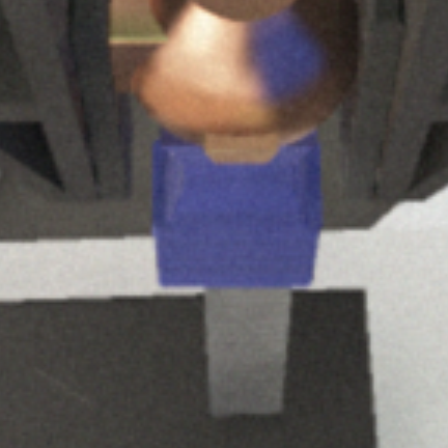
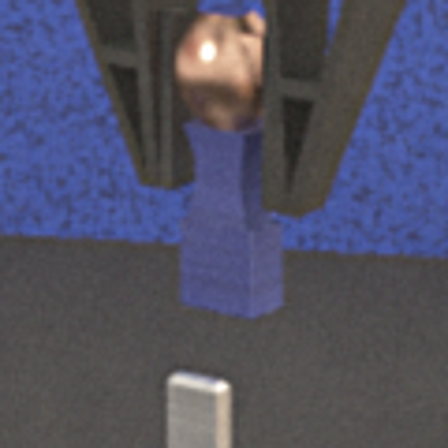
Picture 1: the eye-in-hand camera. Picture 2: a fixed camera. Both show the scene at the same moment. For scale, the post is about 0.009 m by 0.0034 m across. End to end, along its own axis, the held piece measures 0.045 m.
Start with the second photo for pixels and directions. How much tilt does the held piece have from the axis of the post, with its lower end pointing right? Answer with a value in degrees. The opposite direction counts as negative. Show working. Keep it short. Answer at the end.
Lower end at [231, 305]
30 mm back along its center line: [229, 111]
If it were straight, that would be at [231, 111]
The difference has a component of 2.1 px left
At about 6.83 px/mm, that's 2.1 / 6.83 = 0.3 mm
Its back end leans asin(0.3 / 30) = 1° that way, so its lower end points right
=> 1
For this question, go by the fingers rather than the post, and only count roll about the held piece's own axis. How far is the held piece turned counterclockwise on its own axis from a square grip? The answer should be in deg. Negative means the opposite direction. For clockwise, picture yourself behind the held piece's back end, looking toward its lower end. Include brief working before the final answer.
Across its lower end, its midline runs from [195, 297] to [268, 313]
Square in the fingers, that would run from [195, 296] to [267, 313]
So it's rolled about 0°
=> 0
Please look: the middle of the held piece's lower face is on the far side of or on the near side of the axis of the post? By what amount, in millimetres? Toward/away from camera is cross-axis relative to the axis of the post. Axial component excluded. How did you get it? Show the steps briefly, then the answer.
The second photo: lower end at [231, 305], post at [198, 378]
The first photo: lower end at [235, 246], post at [248, 221]
Let g be the gap along the axis, d the offset away from the second photo's camera, and s the offset to the right in the second photo
s ≈ 5.0 mm
In the second photo it looks 11.0 mm out along the axis: 0.93 g + 0.36 d = 11.0
In the first photo it looks -2.2 mm out along the axis: 0.39 g - 0.73 d - 0.57 s = -2.2
Solving: g = 10.1 mm, d = 4.5 mm
=> far side, 4.5 mm
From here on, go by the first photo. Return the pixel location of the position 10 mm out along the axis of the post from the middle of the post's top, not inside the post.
[249, 177]
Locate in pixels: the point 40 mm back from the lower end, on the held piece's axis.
[241, 13]
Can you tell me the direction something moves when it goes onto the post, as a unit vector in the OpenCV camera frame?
[0.00, 0.41, 0.91]
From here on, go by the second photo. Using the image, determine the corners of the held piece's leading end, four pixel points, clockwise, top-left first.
[179, 303], [211, 290], [283, 306], [252, 320]
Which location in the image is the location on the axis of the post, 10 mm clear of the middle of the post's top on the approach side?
[198, 315]
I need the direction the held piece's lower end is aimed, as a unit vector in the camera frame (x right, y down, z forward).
[0.00, 0.93, 0.36]
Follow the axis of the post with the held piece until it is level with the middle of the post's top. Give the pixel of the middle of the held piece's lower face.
[231, 367]
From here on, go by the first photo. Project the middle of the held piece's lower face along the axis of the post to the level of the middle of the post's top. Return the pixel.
[235, 287]
